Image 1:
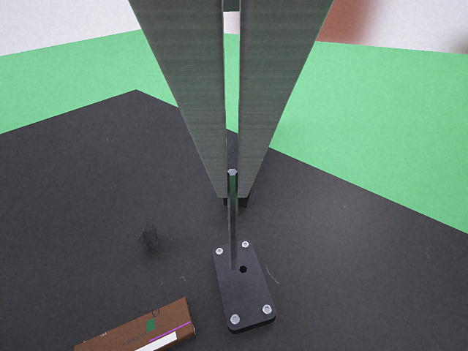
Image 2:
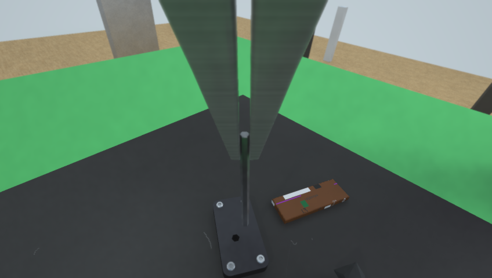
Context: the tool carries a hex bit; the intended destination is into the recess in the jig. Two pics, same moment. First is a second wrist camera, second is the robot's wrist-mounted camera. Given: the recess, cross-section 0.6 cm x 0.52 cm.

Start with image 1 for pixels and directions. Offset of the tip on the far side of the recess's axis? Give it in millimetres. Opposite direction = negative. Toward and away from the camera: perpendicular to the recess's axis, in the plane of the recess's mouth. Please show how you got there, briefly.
Image 1: tip at (233,267), recess at (243,269)
Image 2: tip at (245,223), recess at (235,237)
Let g be the gap along the axis, d the offset away from image 1's camera, and s the offset to the right in image 1
s ≈ -6.7 mm
In image 1 it looks 1.9 mm out along the axis: 0.47 g + 0.88 d + 0.04 s = 1.9
In image 2 it looks 9.7 mm out along the axis: 0.46 g - 0.88 d - 0.11 s = 9.7
Solving: g = 12.0 mm, d = -3.9 mm
Answer: -3.9
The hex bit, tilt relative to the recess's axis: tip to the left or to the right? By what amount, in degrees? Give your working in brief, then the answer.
Tip at (233,267)
50 mm back along its center line: (232,218)
If it were straight, that would be at (226,219)
The difference has a component of 6.2 px to the right
At about 1.85 px/mm, that's 6.2 / 1.85 = 3.4 mm
Its back end leans asin(3.4 / 50) = 4° that way, so its tip points to the left
Answer: left, 4°
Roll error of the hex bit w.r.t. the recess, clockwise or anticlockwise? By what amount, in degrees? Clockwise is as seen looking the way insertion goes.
Unclear from this view: probably between 39° clockwise and 6° clockwise. A closer look or another angle would help.
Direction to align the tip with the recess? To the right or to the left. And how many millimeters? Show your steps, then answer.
Tip at (233,267), recess at (243,269)
Gap along the axis ≈ 12.0 mm
Pushed straight in, it lands at (234,275)
Its miss has a component of 9.4 px to the left
Scale that way ≈ 1.39 px/mm
Offset = 9.4 / 1.39 = 6.8 mm
Answer: right, 6.8 mm
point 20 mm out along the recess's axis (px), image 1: (241,254)
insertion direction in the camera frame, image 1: [0.07, 0.76, 0.64]
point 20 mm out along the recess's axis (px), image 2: (236,223)
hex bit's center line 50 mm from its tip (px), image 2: (244,178)
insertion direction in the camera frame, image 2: [-0.06, 0.78, 0.62]
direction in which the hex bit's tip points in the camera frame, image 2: [0.00, 0.77, 0.63]
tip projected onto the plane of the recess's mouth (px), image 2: (244,232)
